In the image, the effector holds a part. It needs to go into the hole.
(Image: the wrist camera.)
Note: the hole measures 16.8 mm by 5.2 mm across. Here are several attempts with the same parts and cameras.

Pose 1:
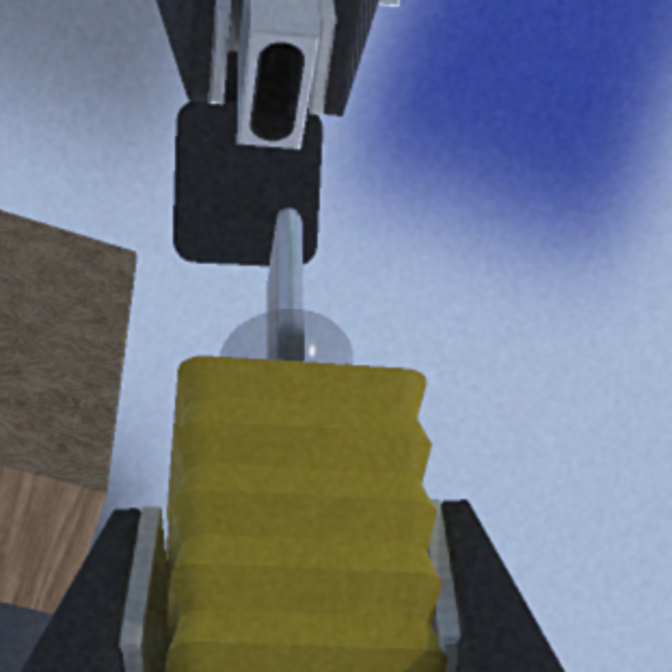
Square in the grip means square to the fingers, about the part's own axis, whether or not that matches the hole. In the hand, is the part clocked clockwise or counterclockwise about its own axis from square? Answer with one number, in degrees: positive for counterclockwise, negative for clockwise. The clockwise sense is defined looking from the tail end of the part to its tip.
-9
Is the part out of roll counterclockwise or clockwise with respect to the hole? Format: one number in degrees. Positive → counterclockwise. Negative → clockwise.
0
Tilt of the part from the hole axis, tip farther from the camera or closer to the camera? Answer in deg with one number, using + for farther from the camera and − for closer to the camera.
0
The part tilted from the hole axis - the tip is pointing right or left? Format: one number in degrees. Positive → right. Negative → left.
0
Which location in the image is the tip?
[283, 242]
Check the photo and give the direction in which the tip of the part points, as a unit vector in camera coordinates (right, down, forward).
[-0.02, -0.87, 0.49]

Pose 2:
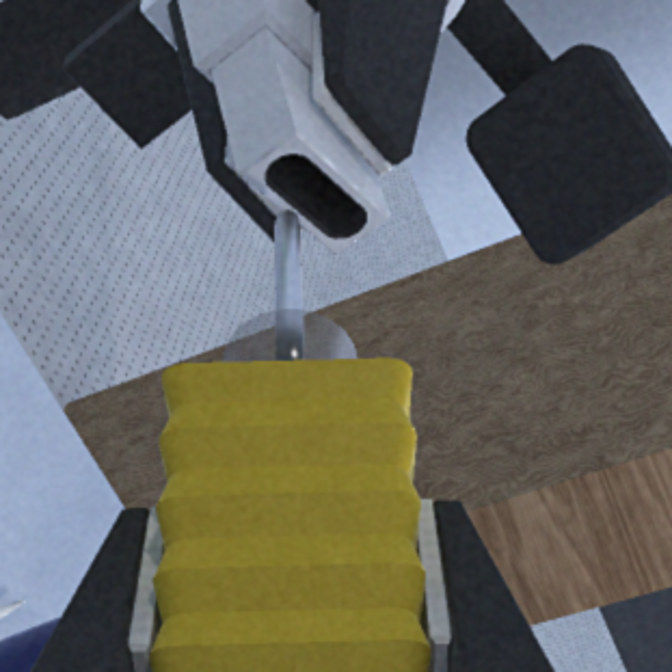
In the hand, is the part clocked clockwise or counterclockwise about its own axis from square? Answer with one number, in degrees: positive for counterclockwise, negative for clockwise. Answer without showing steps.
0
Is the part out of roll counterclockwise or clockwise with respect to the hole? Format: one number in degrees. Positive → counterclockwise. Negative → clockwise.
-36
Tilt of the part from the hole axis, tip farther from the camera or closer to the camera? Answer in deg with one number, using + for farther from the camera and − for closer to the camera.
-2
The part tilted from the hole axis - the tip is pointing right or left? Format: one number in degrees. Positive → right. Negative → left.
11
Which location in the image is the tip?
[288, 244]
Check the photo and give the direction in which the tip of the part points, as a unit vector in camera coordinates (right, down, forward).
[-0.02, -0.87, 0.50]

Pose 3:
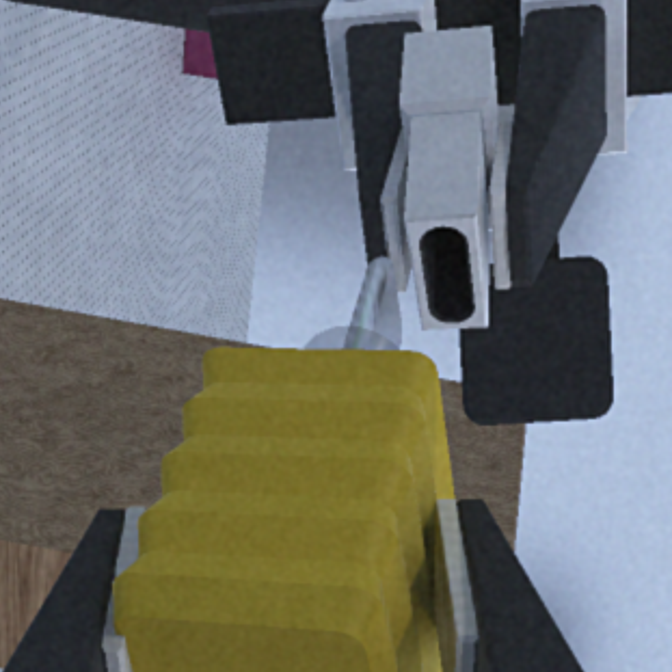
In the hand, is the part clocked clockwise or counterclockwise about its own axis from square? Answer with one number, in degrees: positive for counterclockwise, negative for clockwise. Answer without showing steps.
8
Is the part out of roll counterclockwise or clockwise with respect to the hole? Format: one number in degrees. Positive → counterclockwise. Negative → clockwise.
1
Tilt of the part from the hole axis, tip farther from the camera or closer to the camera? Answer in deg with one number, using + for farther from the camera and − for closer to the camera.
6
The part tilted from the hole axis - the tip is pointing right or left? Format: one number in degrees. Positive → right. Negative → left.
7
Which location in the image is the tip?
[387, 294]
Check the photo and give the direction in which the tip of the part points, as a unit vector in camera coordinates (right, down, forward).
[0.21, -0.74, 0.64]

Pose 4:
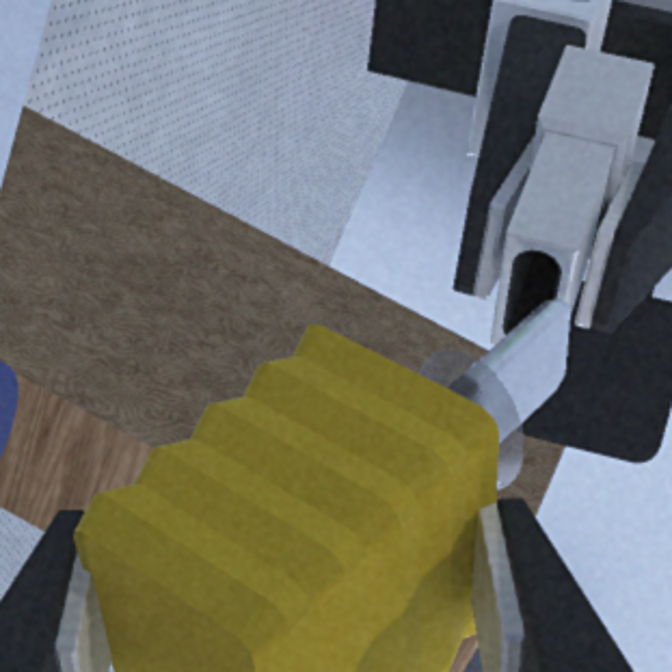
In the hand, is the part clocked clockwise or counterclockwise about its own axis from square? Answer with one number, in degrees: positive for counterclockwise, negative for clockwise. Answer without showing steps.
4
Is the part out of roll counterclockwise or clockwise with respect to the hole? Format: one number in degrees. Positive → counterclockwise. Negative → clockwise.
8
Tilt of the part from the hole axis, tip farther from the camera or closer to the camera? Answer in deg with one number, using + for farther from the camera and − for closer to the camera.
2
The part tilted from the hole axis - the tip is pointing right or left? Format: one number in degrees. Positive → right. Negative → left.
21
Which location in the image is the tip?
[558, 339]
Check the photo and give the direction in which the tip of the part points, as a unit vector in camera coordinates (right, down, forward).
[0.65, -0.59, 0.48]

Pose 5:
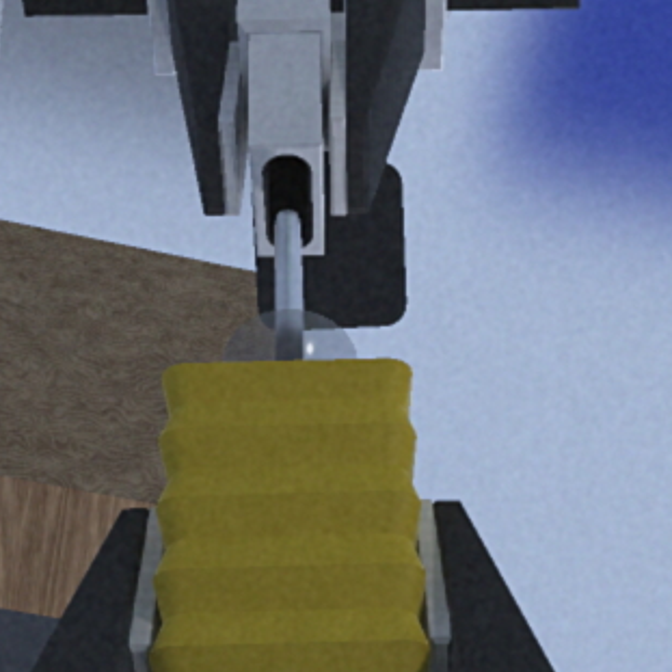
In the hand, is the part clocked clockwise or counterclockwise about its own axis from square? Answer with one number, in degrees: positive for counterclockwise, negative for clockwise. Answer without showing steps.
0
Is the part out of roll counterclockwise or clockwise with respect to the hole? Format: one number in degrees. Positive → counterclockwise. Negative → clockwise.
0
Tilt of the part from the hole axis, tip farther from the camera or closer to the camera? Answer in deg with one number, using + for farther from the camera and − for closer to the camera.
0
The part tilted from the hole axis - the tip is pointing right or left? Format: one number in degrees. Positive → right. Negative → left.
0
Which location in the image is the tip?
[288, 244]
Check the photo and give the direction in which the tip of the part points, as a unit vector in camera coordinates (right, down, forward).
[-0.02, -0.87, 0.50]

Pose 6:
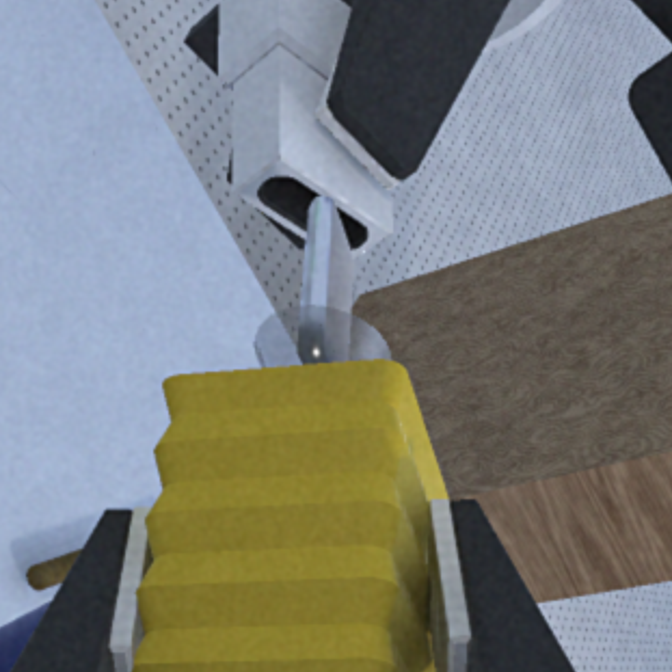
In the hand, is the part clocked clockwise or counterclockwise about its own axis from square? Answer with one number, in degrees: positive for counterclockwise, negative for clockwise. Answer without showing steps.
13
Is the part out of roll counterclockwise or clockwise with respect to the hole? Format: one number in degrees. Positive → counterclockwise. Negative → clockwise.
-32
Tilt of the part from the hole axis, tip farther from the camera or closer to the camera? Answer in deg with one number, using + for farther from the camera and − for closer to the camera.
-4
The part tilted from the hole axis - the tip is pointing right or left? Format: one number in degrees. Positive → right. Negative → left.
5
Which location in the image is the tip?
[332, 228]
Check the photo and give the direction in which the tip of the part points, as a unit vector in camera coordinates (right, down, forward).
[0.06, -0.90, 0.44]

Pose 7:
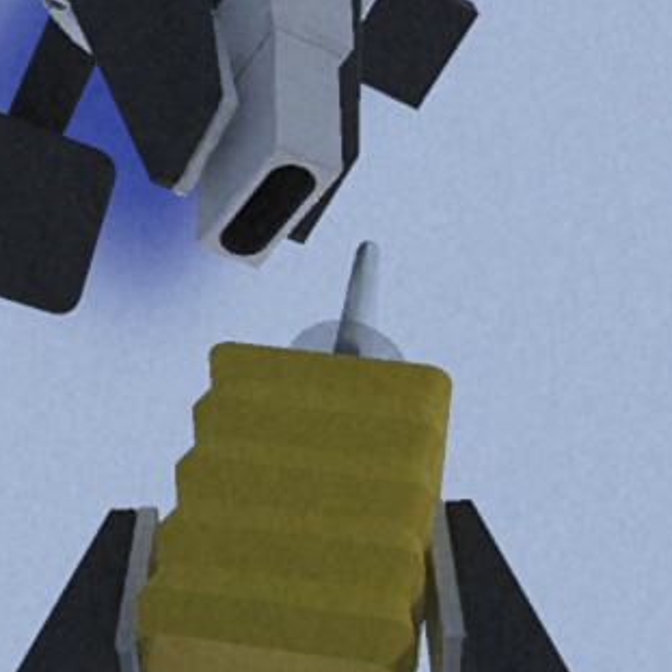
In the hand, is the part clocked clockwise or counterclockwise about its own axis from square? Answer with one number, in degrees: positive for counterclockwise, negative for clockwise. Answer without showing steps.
-1
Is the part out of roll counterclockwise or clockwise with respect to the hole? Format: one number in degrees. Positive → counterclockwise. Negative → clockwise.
32
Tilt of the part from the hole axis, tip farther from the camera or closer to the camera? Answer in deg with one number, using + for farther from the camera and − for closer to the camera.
8
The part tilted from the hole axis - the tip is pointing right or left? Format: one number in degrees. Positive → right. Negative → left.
11
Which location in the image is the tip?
[368, 277]
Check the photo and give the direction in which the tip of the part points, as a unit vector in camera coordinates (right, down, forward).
[0.16, -0.78, 0.60]

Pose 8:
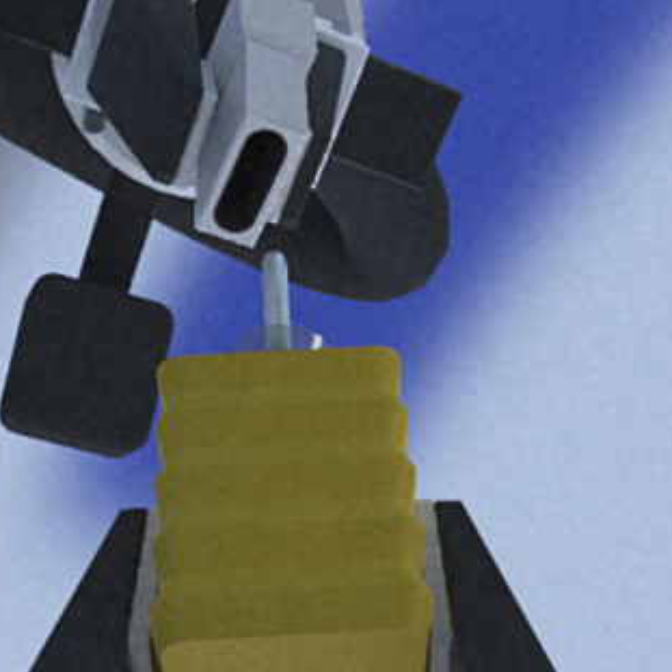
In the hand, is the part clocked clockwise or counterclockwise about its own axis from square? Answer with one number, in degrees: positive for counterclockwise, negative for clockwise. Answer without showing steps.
0
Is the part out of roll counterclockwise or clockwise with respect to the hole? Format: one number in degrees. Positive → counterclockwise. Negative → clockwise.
25
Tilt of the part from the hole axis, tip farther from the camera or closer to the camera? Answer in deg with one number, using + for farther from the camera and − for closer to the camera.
-3
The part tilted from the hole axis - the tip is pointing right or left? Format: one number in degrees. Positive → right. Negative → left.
-1
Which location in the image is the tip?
[275, 288]
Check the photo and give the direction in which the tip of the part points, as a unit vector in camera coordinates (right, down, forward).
[-0.06, -0.76, 0.65]
